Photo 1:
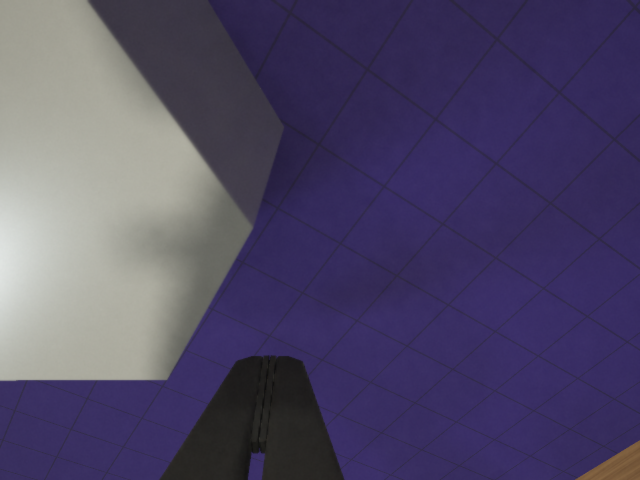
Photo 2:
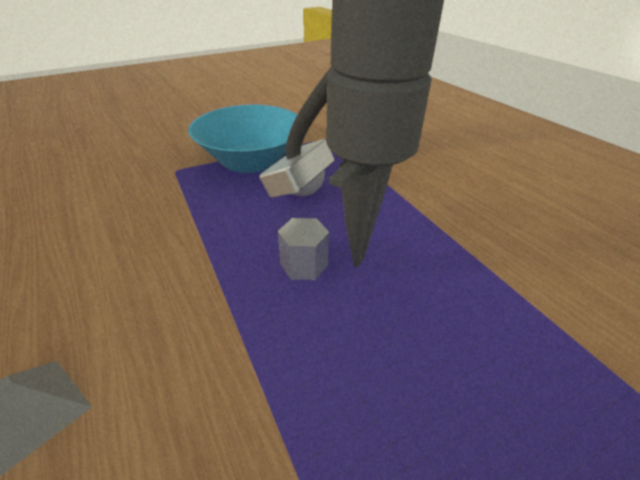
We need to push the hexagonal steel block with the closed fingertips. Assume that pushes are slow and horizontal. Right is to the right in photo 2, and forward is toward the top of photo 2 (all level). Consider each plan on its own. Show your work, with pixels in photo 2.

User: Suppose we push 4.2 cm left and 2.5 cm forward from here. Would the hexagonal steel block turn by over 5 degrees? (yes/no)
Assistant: Center of mass: (303, 248)
Path: (358, 263) to (315, 246)
Looking along the push, its line passes 1.9 cm right of the center of mass.
Pushing on the right turns it counterclockwise.
Answer: yes

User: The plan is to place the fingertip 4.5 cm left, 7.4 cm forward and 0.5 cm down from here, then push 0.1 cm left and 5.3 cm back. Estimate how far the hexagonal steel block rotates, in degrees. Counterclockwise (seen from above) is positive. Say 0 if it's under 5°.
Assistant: Center of mass: (303, 248)
Path: (312, 220) to (311, 252)
Looking along the push, its line passes 0.7 cm left of the center of mass.
Pushing on the left turns it clockwise.
Answer: -6
